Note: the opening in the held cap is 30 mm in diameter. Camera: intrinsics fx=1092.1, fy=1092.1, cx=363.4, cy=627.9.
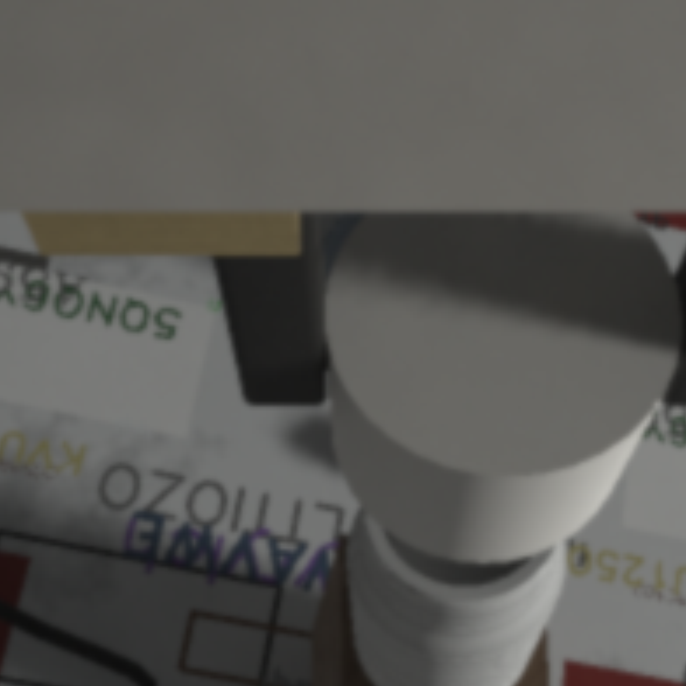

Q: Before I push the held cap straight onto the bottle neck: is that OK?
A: Yes. It's lined up and straight, so push it straight on.
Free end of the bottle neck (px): (464, 506)
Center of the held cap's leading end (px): (478, 425)
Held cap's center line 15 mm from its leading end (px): (492, 360)
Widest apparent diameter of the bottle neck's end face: 199 px
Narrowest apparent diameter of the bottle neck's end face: 182 px
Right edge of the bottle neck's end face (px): (562, 522)
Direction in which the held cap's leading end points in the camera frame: [0.00, 0.28, 0.96]
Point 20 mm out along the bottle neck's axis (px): (474, 442)
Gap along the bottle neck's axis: 0.025 m
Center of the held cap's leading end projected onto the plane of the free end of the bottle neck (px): (464, 507)
